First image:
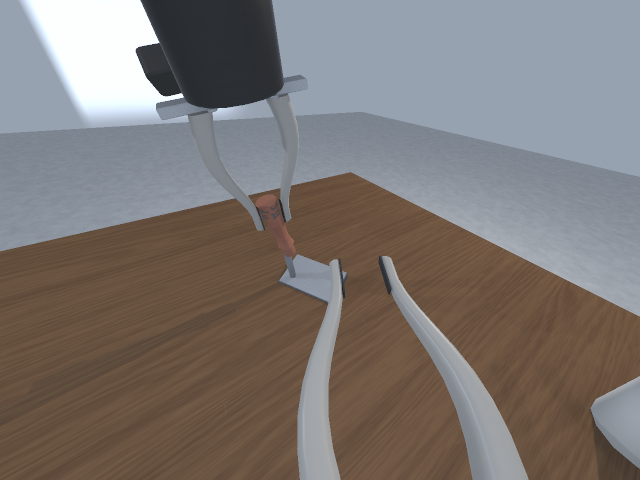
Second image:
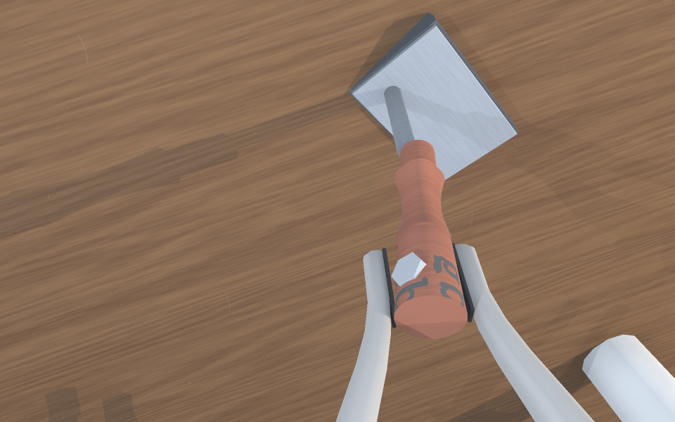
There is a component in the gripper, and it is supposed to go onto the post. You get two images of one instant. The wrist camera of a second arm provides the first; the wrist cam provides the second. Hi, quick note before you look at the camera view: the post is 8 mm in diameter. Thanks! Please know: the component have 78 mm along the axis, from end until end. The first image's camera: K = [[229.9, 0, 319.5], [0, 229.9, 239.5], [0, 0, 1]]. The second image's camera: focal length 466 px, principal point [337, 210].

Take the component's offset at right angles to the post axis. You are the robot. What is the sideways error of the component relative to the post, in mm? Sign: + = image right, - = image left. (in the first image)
+3.7 mm

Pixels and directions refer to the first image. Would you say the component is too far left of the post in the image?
No

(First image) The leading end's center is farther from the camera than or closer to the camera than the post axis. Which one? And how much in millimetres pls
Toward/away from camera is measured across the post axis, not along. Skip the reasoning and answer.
0.2 mm farther

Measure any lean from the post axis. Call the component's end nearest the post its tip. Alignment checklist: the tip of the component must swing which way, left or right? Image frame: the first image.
left

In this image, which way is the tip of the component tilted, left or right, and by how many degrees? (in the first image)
Right, 7 degrees
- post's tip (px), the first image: [287, 254]
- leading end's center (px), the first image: [290, 252]
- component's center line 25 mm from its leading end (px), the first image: [283, 238]
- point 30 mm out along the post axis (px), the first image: [282, 237]
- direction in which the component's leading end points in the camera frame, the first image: [0.18, 0.63, 0.76]
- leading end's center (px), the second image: [417, 153]
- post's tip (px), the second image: [407, 149]
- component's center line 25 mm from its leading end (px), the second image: [420, 194]
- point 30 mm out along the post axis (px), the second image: [420, 200]
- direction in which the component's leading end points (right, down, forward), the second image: [0.08, -0.66, 0.75]
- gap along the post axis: 2.6 mm
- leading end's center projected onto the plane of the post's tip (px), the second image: [416, 150]
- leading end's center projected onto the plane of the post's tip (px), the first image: [290, 253]

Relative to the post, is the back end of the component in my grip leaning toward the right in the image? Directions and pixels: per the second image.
No

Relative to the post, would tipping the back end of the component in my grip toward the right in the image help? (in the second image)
Yes
